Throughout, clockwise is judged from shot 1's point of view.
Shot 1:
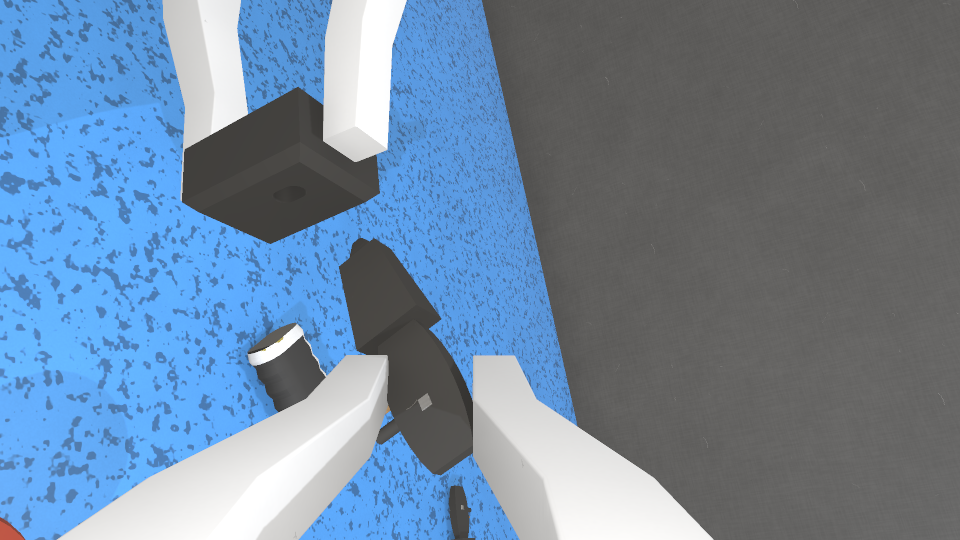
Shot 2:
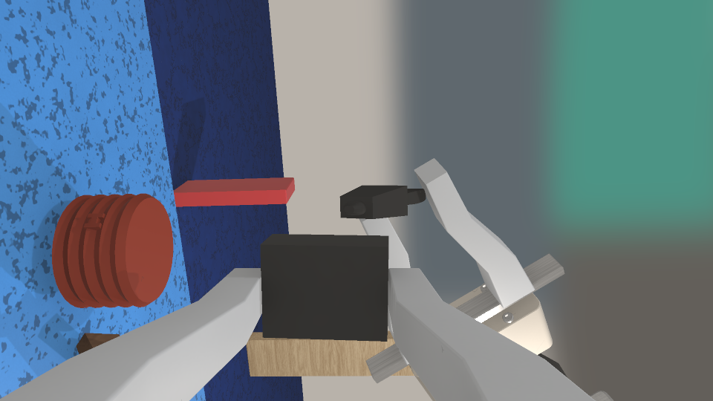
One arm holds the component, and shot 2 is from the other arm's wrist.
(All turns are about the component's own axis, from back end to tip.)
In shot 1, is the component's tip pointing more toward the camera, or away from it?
away
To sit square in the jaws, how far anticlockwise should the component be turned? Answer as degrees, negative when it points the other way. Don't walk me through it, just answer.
-32
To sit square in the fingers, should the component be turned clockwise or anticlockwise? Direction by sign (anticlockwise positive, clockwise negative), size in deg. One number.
-32
